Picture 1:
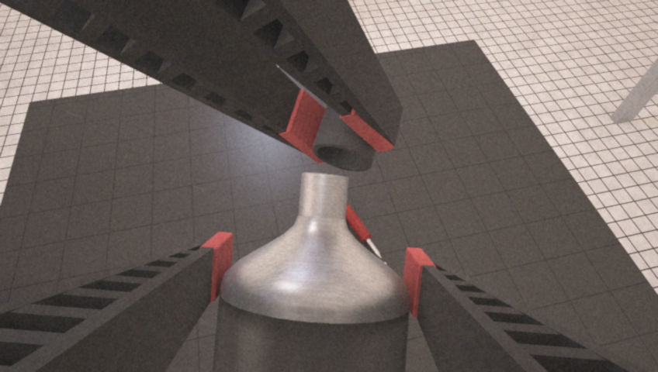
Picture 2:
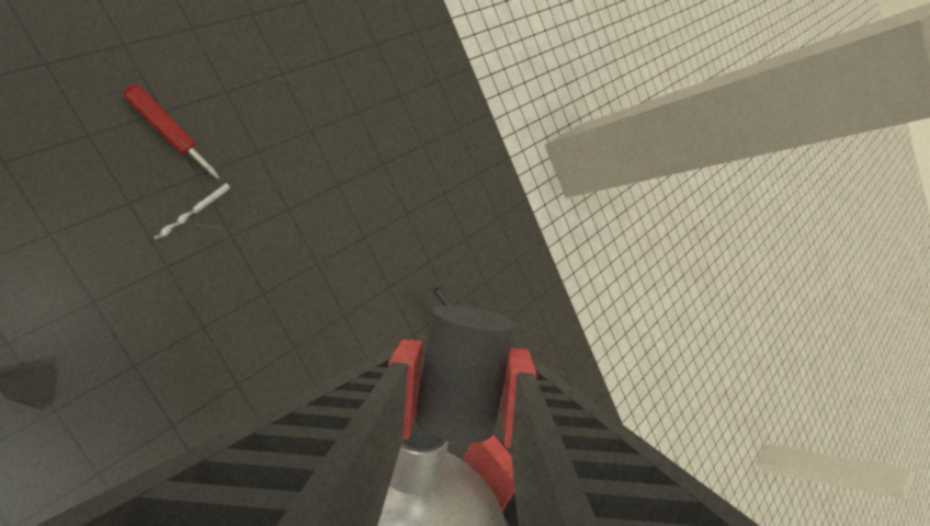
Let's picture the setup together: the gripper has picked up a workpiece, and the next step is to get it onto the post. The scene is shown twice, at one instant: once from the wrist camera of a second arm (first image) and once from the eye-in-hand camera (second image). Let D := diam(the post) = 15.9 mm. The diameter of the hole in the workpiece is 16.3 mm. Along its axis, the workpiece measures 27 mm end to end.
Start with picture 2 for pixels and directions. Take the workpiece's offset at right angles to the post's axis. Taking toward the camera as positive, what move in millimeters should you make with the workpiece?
-1.3 mm
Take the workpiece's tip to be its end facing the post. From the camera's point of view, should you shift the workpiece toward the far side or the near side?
The far side
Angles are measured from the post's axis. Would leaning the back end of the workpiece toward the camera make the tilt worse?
No
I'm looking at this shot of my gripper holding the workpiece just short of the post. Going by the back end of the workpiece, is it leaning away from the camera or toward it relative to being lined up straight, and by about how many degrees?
Away from the camera, 19°
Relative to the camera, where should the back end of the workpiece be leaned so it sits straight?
Toward the camera
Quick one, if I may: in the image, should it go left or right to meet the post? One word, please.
left
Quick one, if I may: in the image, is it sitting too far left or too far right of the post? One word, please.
right
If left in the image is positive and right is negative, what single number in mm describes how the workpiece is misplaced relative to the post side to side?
-8.3 mm
